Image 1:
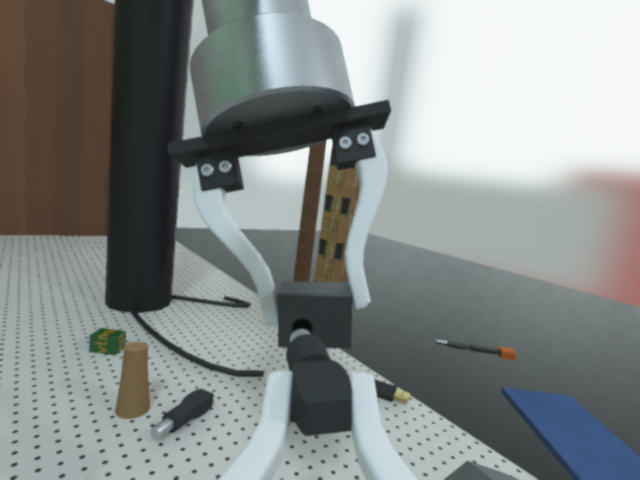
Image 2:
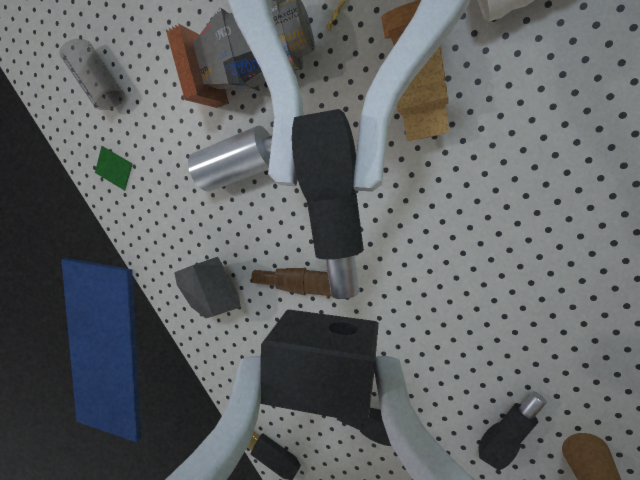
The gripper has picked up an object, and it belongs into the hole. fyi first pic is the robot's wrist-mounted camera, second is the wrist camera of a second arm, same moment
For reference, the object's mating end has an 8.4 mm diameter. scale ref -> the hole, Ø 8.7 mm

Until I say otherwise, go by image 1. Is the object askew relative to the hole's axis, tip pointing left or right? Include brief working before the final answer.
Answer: Tip at [300, 339]
50 mm back along its center line: [328, 415]
If it were straight, that would be at [289, 419]
The difference has a component of 38.6 px right
At about 3.96 px/mm, that's 38.6 / 3.96 = 9.7 mm
Its rear end leans asin(9.7 / 50) = 11° that way, so its tip points left
Answer: left
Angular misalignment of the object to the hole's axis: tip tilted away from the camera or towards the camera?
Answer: away
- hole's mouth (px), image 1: [302, 329]
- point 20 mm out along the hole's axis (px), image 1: [299, 350]
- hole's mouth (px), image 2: [343, 327]
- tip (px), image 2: [345, 293]
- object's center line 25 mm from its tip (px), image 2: [333, 209]
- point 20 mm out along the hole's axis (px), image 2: [347, 263]
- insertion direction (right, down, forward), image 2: [-0.05, 0.97, 0.22]
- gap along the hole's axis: 10.7 mm
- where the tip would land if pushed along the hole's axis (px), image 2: [343, 327]
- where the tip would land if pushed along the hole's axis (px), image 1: [302, 328]
